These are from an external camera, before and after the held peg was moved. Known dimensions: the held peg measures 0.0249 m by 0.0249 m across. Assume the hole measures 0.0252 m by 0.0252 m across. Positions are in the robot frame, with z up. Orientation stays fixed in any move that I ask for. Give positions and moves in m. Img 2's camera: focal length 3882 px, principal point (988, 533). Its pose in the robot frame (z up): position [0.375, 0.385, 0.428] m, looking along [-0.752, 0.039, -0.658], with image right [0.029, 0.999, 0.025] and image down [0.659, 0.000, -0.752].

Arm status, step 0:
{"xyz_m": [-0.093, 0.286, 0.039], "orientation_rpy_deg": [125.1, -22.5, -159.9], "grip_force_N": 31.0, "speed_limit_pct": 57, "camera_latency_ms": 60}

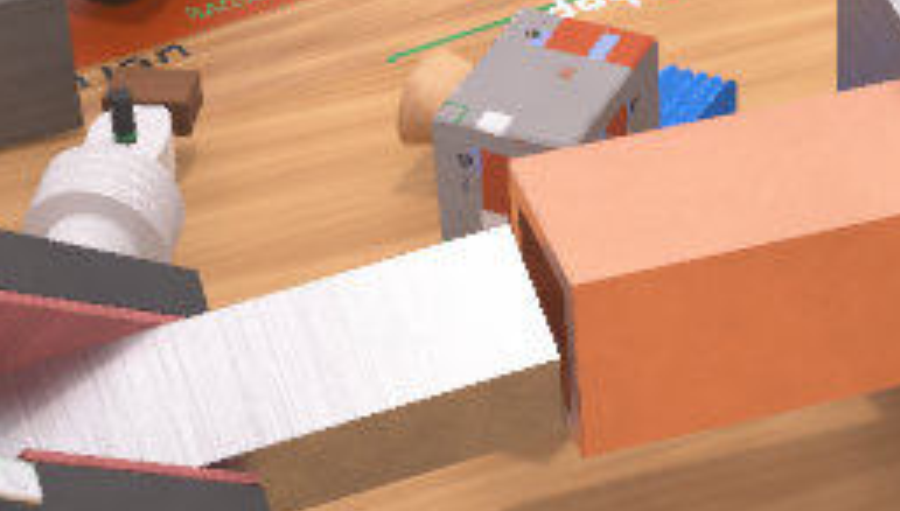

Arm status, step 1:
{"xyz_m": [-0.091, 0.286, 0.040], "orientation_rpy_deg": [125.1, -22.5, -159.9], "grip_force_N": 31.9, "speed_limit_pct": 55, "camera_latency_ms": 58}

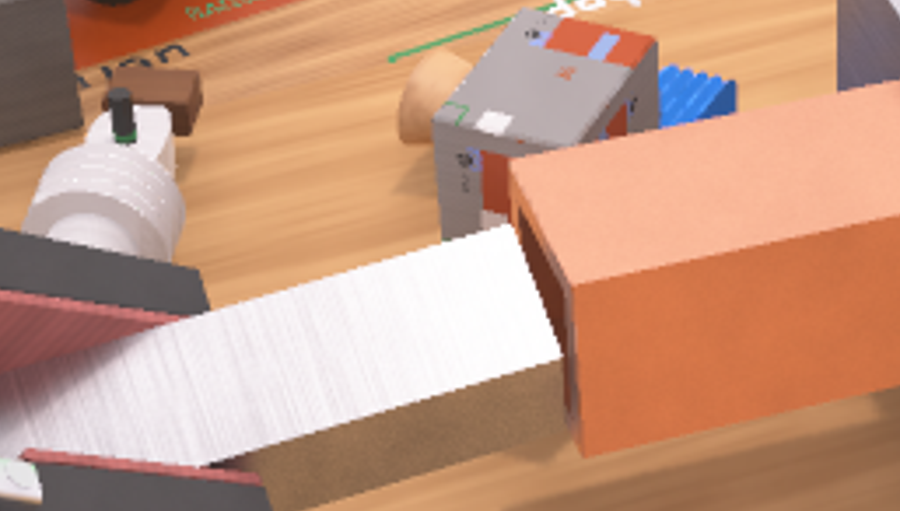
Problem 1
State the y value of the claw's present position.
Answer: 0.286
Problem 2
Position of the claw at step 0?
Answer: [-0.093, 0.286, 0.039]
